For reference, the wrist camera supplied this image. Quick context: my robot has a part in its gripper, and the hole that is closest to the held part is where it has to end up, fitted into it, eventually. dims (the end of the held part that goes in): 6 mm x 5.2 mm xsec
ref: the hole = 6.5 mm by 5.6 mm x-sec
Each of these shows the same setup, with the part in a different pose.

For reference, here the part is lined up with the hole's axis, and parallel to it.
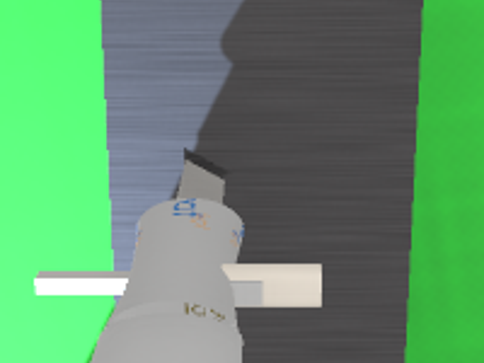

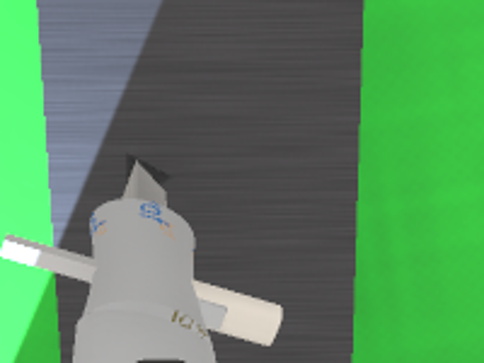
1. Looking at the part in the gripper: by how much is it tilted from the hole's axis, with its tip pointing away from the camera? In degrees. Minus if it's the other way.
2
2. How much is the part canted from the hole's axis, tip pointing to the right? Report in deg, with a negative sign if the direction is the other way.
-6
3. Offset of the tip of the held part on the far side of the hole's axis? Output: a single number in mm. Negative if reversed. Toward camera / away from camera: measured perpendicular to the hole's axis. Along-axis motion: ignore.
0.1
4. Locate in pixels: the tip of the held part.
(141, 183)

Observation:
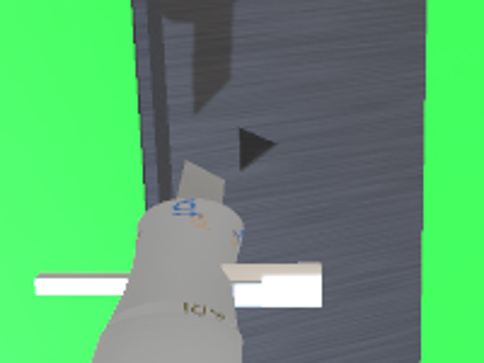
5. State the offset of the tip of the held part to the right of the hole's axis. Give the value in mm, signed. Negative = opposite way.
-11.6
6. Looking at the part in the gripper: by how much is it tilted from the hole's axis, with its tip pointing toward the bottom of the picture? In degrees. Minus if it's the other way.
-1
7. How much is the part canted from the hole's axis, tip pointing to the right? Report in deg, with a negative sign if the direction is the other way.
21
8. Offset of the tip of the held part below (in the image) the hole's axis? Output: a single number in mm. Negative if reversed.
0.3
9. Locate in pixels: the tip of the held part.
(199, 179)

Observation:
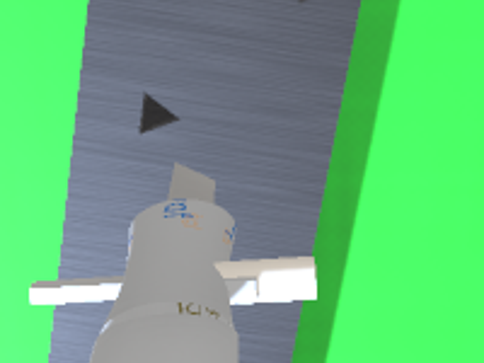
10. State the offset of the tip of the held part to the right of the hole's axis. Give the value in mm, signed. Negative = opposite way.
7.7
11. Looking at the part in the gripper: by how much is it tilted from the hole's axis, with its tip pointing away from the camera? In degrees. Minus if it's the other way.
1
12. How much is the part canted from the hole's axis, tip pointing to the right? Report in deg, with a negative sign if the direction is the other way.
-1
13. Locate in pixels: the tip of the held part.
(189, 181)

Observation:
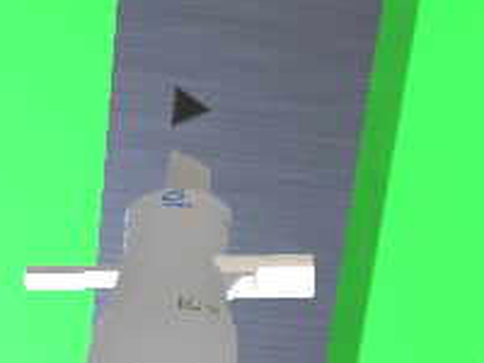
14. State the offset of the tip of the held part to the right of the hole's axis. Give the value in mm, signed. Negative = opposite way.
2.0
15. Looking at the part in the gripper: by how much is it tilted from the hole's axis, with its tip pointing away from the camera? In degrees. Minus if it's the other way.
-1
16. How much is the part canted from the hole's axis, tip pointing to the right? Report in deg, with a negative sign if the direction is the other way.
-2
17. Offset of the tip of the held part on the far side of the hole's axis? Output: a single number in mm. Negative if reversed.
-0.5
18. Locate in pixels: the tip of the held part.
(185, 167)

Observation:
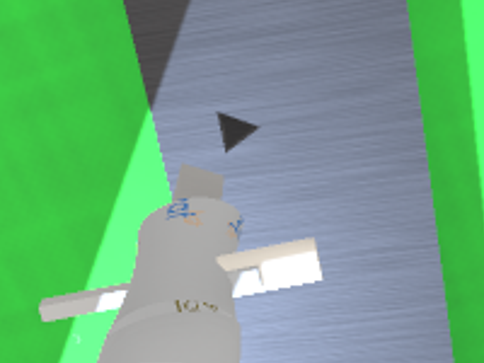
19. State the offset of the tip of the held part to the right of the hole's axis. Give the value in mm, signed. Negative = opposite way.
-2.8
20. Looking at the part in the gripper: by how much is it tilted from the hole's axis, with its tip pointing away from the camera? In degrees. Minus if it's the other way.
8
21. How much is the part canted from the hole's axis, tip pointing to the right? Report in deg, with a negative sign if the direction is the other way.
-3
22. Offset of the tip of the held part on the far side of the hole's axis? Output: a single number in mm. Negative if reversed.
-2.2
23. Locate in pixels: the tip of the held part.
(199, 180)
